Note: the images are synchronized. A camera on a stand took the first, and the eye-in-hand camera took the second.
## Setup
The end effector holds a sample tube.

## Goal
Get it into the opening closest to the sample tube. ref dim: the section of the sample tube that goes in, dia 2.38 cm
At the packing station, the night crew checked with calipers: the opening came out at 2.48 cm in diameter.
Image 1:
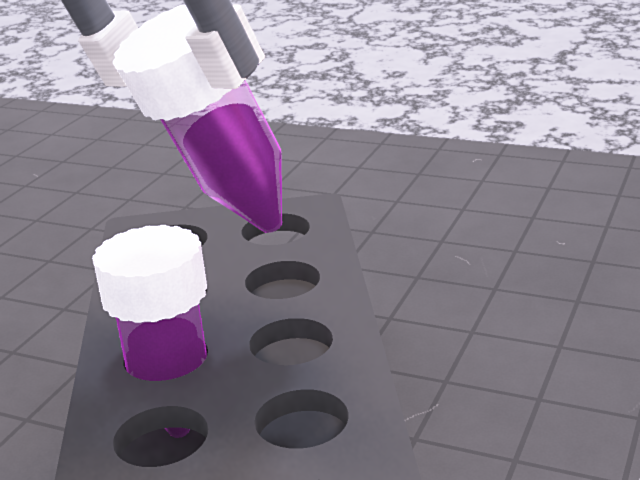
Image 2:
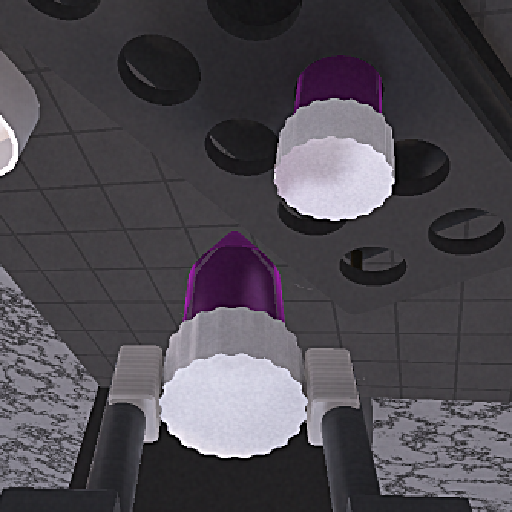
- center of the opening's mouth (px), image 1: [290, 340]
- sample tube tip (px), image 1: [272, 225]
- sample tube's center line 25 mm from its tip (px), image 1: [234, 157]
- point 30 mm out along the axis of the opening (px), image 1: [281, 252]
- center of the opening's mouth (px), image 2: [242, 148]
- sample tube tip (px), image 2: [234, 240]
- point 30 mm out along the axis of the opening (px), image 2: [229, 218]
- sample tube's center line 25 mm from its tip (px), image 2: [234, 293]
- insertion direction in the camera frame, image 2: [0.16, -0.77, 0.61]
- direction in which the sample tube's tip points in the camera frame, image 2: [0.03, -0.53, 0.85]
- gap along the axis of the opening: 37.5 mm
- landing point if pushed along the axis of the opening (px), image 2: [251, 150]
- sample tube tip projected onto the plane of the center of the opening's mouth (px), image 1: [284, 337]
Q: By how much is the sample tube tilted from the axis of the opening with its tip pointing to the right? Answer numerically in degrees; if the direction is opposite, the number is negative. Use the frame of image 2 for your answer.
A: -5
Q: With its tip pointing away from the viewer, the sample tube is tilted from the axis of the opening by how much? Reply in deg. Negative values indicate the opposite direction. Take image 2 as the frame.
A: 20
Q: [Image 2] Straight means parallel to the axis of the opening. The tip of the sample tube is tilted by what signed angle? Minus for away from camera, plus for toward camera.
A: -20°
